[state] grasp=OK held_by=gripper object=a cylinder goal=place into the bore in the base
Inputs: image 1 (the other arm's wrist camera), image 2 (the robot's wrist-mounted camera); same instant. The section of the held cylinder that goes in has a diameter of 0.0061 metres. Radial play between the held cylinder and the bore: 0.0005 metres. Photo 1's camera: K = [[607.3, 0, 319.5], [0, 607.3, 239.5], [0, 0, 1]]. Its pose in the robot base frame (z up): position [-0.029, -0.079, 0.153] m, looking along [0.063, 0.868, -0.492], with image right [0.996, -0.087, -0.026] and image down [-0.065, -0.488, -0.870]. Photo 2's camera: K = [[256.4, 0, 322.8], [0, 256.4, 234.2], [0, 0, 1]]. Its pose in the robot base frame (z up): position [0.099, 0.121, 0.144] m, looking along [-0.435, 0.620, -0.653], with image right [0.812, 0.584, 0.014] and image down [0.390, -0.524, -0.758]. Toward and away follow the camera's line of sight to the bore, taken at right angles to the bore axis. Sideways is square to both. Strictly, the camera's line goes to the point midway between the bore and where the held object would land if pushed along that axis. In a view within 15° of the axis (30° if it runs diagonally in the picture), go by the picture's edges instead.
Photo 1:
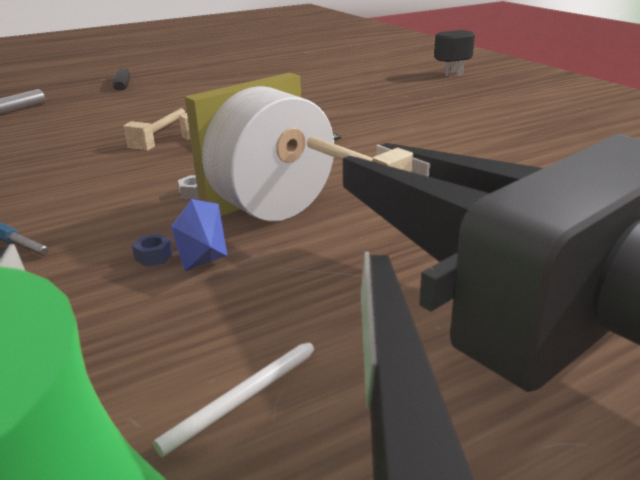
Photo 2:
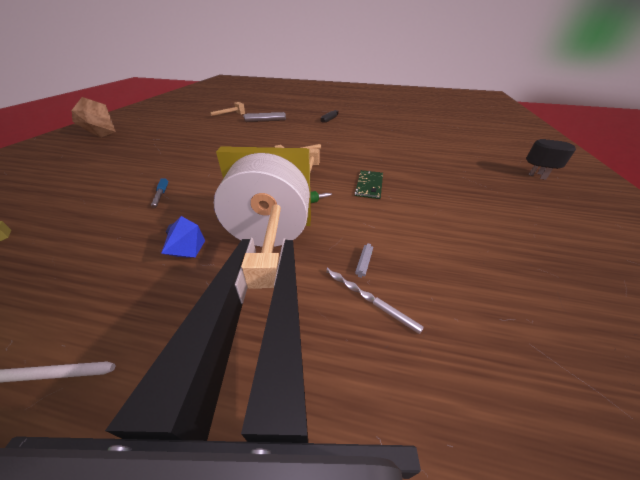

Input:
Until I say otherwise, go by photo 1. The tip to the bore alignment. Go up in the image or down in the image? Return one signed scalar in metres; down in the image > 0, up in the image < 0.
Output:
0.0055

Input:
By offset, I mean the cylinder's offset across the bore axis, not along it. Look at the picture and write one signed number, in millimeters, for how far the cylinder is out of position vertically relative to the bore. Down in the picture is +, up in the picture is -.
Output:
-5.5 mm

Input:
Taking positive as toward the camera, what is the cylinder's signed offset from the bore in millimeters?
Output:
-7.8 mm

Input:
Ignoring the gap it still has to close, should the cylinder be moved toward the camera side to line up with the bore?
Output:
Yes

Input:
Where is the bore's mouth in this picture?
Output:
x=292, y=145

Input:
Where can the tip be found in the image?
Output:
x=311, y=142

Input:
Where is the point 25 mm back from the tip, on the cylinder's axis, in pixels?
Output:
x=344, y=154

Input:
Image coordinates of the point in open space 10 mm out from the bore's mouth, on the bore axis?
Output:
x=304, y=150

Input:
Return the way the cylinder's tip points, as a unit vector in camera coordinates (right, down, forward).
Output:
[-0.66, -0.35, 0.66]

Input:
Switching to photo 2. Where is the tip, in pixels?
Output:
x=276, y=208

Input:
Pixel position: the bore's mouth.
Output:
x=263, y=205

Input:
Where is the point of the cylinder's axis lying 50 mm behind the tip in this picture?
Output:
x=264, y=261

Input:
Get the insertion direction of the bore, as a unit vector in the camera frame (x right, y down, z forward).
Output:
[0.02, -0.65, 0.76]

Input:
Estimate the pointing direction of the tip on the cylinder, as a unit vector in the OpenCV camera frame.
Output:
[-0.02, -0.65, 0.76]

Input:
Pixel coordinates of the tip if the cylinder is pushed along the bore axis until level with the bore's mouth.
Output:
x=277, y=204

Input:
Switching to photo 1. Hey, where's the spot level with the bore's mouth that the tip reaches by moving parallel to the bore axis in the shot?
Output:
x=306, y=140
